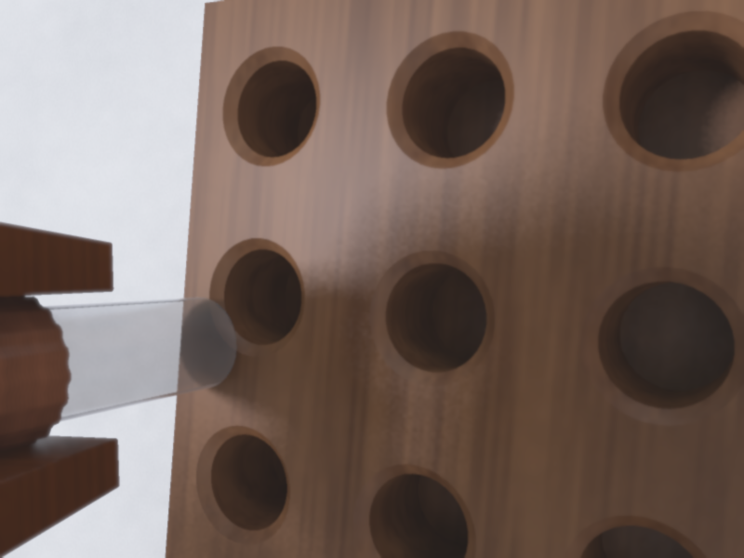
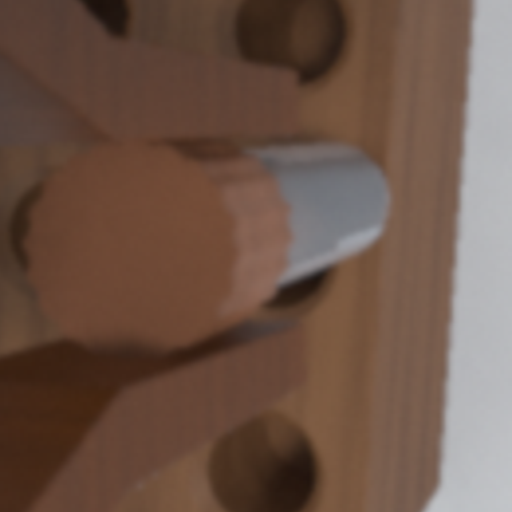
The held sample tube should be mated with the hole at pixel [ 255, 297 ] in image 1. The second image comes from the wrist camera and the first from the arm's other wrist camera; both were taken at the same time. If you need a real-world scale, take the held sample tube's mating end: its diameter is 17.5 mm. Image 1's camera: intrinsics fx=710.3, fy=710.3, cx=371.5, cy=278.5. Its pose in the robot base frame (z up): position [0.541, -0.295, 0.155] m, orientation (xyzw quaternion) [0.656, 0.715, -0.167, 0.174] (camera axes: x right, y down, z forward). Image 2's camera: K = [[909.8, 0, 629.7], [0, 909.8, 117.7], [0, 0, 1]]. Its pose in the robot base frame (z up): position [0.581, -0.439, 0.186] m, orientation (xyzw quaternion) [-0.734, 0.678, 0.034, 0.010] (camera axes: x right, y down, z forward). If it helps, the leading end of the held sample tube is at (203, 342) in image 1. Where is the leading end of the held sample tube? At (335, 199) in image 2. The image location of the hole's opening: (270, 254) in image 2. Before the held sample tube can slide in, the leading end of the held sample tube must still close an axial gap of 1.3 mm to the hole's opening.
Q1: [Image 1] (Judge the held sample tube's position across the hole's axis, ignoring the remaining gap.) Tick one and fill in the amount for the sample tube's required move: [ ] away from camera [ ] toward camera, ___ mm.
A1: Toward camera, 11.9 mm

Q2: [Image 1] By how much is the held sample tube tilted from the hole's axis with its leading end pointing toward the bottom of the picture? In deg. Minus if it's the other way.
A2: -2

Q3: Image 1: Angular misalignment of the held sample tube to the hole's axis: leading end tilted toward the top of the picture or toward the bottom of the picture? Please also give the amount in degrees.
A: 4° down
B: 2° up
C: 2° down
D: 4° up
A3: B
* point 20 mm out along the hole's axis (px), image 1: (179, 298)
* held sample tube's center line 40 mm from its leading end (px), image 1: (14, 369)
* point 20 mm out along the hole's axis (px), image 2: (202, 281)
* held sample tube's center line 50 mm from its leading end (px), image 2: (140, 247)
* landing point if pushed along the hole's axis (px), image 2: (339, 198)
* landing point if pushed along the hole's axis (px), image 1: (208, 341)

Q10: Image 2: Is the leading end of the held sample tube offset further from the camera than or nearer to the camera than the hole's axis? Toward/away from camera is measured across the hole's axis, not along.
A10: nearer
